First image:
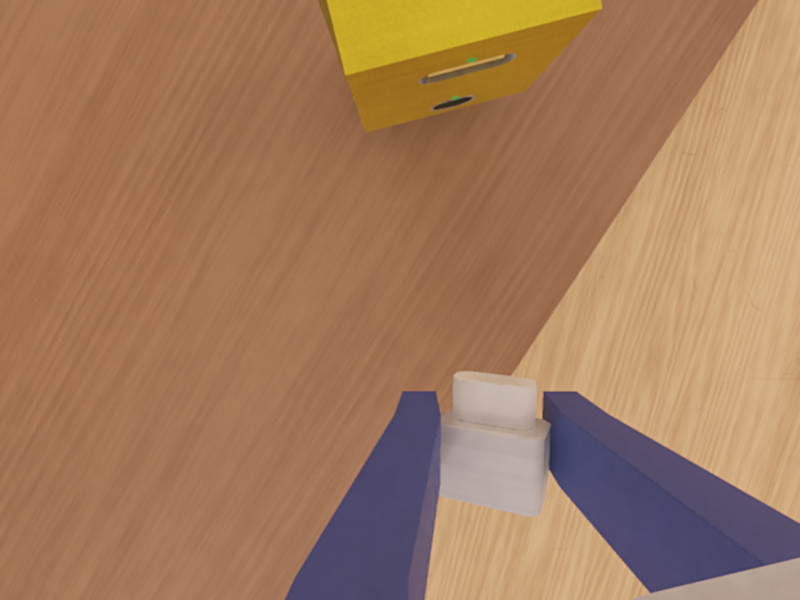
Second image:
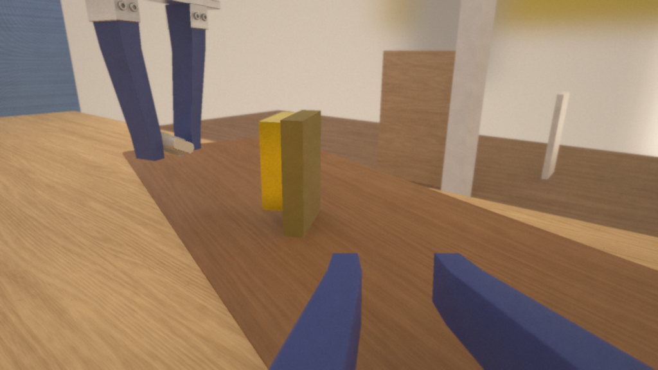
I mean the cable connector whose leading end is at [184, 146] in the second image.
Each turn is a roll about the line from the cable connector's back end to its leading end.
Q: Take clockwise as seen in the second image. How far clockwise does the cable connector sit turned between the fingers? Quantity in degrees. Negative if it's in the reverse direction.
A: 24
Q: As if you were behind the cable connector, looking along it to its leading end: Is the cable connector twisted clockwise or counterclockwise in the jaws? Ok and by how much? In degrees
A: Counterclockwise, 24°
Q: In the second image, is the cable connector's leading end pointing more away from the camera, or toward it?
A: Toward
